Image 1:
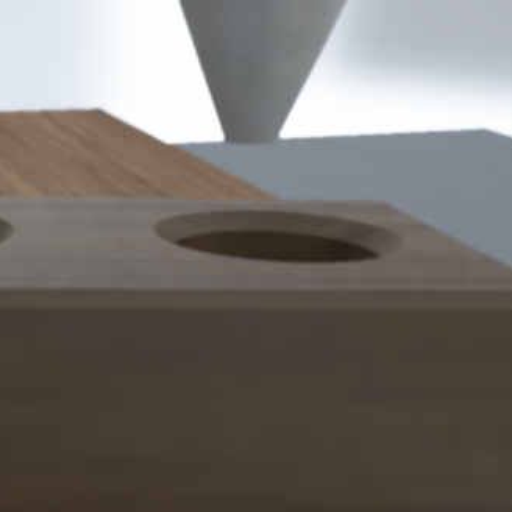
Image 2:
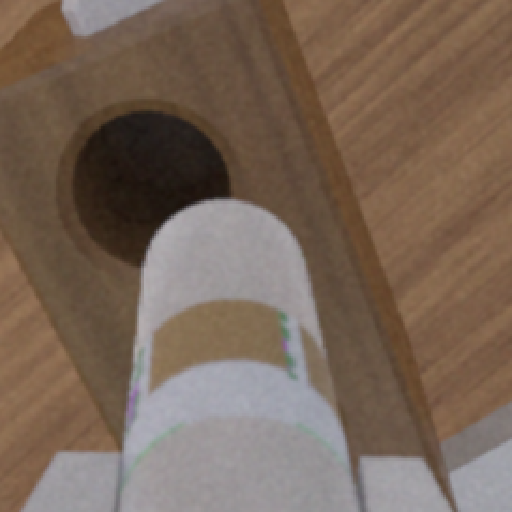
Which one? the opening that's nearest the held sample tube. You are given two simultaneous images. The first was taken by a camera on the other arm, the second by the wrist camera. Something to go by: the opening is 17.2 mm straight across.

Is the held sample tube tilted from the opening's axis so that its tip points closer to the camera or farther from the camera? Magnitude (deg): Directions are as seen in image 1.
farther, 2°
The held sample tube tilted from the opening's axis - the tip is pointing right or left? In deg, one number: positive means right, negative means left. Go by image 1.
1
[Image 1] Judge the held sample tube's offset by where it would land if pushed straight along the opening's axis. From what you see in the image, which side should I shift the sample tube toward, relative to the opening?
The right
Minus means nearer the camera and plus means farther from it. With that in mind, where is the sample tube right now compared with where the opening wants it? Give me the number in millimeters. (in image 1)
-7.5 mm
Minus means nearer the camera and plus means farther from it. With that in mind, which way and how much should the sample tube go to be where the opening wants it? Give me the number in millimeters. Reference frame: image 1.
+7.5 mm
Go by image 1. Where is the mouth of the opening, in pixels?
x=276, y=233
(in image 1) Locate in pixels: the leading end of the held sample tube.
x=250, y=140
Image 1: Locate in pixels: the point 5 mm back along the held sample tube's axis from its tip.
x=256, y=65
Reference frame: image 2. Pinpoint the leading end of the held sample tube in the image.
x=222, y=234
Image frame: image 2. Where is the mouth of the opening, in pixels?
x=151, y=196
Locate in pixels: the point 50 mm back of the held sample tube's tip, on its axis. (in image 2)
x=235, y=463
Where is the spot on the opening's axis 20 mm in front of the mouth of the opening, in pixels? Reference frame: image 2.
x=137, y=256
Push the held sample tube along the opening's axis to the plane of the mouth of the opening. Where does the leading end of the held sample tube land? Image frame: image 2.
x=224, y=212
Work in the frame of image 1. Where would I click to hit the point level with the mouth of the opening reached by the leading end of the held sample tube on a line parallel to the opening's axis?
x=240, y=251
